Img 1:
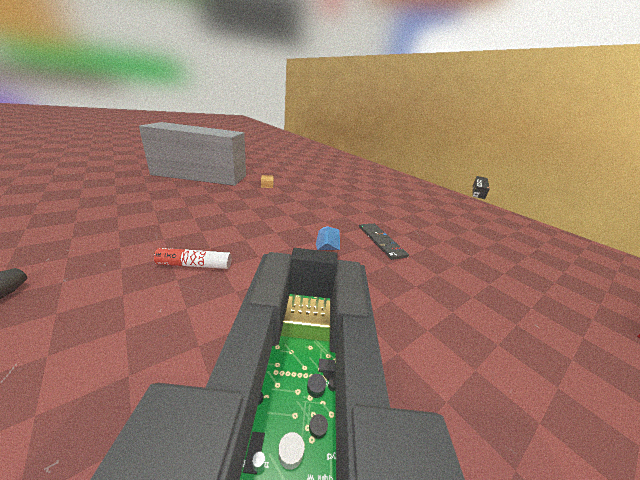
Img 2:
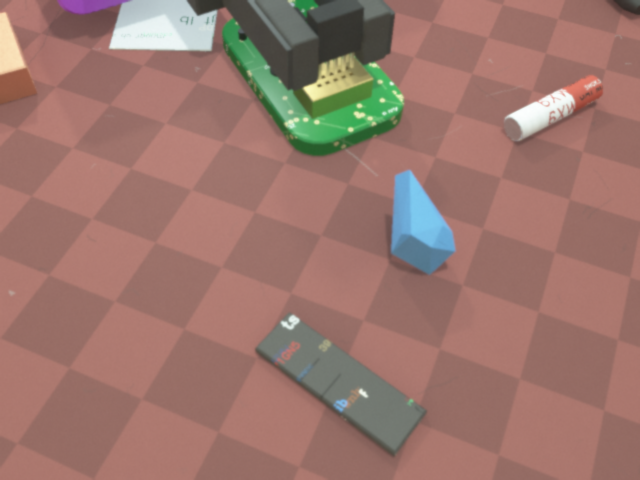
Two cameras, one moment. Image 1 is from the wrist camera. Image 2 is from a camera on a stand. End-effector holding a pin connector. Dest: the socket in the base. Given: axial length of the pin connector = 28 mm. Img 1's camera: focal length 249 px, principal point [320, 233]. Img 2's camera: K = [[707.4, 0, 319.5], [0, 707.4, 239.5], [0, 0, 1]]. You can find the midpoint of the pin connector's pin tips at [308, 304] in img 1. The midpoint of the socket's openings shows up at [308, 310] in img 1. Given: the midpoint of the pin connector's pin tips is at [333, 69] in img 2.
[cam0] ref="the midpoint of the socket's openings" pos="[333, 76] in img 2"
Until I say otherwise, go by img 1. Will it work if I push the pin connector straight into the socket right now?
Yes. It's lined up and straight, so guide it straight in.

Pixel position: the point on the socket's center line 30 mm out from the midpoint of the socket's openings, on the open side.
[314, 257]

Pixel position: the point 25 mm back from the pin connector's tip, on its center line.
[314, 260]

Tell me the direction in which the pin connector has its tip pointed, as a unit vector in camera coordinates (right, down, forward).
[-0.11, 0.87, 0.49]

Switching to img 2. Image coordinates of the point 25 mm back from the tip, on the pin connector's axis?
[335, 14]

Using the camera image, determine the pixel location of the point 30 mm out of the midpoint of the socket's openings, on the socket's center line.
[335, 10]

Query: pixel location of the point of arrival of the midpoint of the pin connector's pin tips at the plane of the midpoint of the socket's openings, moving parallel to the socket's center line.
[333, 76]

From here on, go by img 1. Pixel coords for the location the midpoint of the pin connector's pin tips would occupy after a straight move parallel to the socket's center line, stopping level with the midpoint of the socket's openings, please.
[308, 310]

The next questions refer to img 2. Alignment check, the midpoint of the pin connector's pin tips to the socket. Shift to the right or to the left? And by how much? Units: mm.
0.0 mm

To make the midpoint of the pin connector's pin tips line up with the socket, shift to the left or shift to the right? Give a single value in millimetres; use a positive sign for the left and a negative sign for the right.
0.0
